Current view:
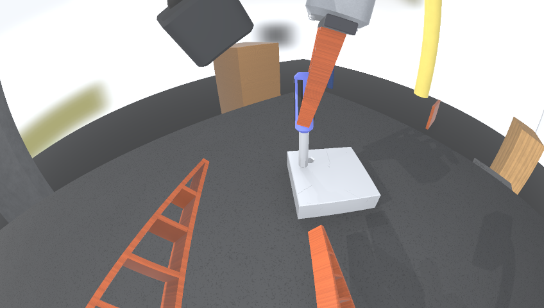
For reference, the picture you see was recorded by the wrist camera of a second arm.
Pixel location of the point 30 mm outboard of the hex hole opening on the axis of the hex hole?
(311, 132)
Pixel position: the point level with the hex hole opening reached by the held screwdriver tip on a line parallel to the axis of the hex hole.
(303, 167)
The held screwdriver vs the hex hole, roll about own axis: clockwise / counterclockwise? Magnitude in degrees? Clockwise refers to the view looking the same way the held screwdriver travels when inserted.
Unclear from this view: probably between 25° clockwise and 19° counterclockwise. I'd look again from closer, or from another side.
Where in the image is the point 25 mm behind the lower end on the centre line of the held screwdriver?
(303, 141)
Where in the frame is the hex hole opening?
(309, 159)
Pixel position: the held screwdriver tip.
(303, 165)
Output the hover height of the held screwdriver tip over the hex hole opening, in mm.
1.5
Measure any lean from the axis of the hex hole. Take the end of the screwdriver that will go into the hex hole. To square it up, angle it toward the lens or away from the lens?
Away from the lens
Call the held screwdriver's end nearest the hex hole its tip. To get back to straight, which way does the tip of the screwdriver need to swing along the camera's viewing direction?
Away from the camera
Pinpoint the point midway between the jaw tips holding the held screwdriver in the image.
(303, 119)
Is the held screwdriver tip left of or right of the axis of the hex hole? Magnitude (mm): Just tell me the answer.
5.3 mm left
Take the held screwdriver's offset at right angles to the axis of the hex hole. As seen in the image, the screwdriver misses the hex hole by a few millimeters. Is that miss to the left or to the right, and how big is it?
To the left, 5.3 mm
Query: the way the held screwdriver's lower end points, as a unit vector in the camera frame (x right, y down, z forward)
[0.06, 0.85, 0.52]
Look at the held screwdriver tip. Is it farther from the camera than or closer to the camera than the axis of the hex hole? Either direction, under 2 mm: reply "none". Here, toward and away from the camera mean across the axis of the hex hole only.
closer
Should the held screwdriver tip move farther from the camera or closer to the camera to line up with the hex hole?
farther
